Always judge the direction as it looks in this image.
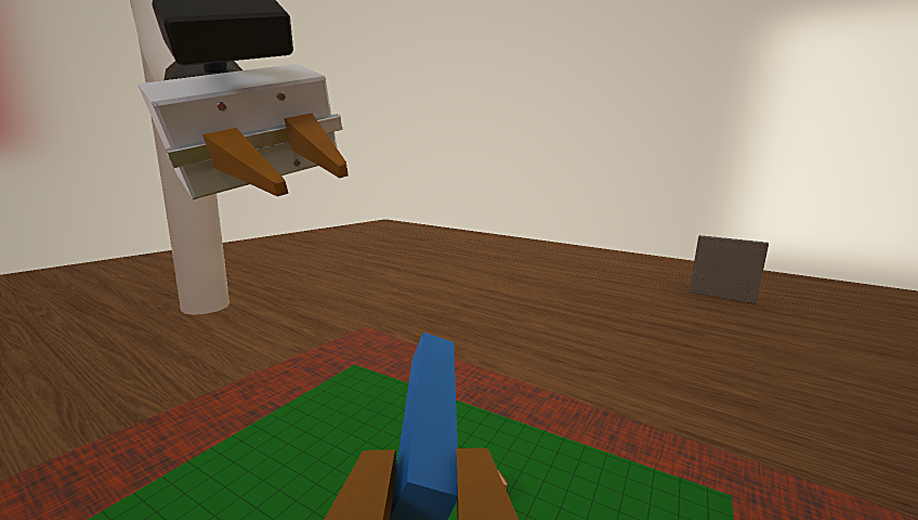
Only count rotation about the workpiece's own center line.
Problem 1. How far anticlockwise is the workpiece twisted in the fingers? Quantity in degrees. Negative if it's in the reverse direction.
-21
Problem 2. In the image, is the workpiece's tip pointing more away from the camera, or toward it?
away
